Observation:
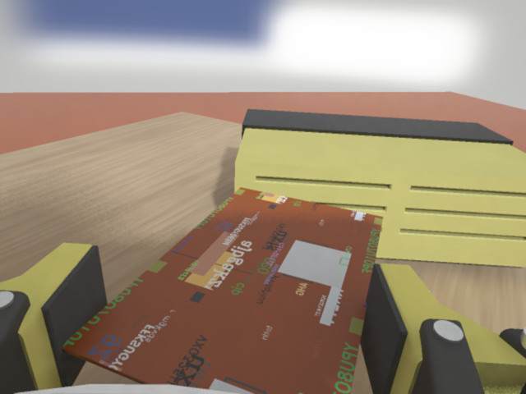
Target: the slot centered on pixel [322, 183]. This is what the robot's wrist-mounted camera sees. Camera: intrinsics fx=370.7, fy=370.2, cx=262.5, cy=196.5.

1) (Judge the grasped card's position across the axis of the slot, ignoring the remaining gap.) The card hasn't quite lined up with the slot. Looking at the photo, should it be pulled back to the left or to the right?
It should be pulled back to the right.

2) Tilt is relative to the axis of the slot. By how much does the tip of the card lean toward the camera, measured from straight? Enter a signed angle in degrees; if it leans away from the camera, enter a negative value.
-6°

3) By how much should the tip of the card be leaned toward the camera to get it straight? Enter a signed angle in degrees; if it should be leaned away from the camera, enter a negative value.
6°

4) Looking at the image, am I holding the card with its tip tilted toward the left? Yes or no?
No

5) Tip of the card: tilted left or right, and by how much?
Right by 18°

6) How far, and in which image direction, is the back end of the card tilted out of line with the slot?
18° to the left
